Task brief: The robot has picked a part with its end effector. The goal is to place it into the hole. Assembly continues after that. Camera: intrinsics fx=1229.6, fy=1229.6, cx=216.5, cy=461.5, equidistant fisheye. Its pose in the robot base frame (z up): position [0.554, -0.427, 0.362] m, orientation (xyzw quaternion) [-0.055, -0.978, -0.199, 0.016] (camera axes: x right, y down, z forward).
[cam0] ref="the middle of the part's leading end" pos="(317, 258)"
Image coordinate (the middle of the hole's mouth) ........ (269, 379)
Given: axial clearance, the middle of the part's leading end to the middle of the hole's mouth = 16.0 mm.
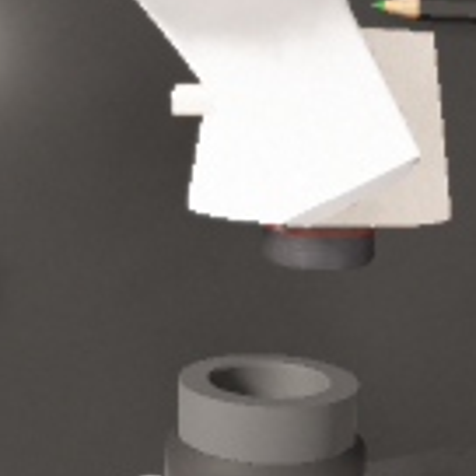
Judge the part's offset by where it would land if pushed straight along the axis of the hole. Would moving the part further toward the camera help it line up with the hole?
No

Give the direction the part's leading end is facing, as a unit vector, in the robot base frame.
[0.13, 0.99, 0.03]

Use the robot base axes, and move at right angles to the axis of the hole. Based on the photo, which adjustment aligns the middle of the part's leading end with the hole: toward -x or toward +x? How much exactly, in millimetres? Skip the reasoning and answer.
4.5 mm +x

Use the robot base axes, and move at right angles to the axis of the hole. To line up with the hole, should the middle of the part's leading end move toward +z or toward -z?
-z

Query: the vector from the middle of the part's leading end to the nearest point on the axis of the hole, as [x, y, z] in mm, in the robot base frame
[4.5, -0.5, -4.2]
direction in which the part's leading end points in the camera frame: [-0.02, 0.93, 0.36]
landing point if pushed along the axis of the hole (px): (310, 390)
